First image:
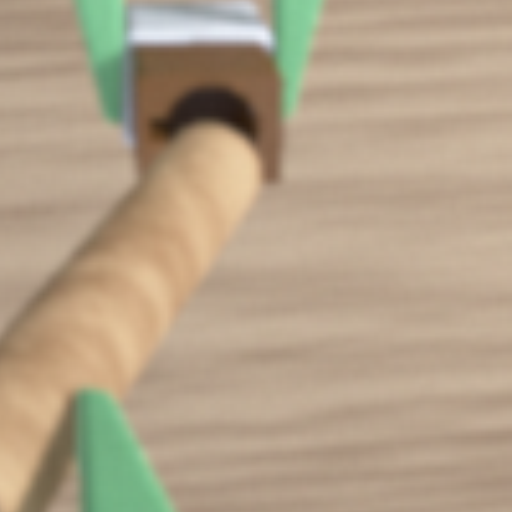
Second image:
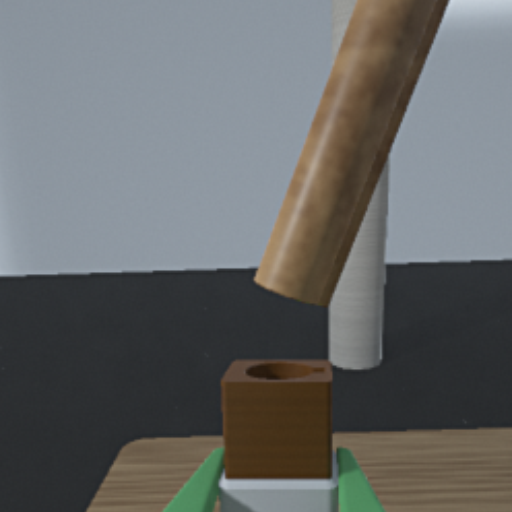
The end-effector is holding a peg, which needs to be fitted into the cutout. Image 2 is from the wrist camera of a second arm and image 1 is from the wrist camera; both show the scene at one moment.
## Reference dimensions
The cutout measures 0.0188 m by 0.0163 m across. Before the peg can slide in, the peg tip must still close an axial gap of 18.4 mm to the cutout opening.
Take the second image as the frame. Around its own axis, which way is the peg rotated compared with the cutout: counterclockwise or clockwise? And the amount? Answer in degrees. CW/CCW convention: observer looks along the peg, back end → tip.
Counterclockwise, 17 degrees

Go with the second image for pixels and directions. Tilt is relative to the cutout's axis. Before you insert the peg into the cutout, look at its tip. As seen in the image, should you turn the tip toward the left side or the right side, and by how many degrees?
The right side, 21 degrees

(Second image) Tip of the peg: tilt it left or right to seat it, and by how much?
Right by 21°

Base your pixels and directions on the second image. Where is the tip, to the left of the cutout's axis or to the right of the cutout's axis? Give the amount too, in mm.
Right, 1.7 mm

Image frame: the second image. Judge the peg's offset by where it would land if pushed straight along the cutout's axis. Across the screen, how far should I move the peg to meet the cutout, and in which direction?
1.7 mm to the left

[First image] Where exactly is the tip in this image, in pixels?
(211, 172)

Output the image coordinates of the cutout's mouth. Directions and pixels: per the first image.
(210, 131)

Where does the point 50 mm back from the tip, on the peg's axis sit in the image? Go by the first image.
(103, 312)

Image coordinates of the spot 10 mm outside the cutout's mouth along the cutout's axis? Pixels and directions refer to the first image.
(216, 150)

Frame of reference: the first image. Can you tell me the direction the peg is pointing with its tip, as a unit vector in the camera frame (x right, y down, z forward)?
[0.34, -0.34, 0.88]

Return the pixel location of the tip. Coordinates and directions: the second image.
(285, 292)

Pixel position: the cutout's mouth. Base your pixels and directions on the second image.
(279, 370)

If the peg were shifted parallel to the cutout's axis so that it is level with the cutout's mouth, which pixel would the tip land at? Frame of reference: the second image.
(286, 369)

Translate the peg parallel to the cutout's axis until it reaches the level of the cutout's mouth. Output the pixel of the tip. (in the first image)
(200, 135)
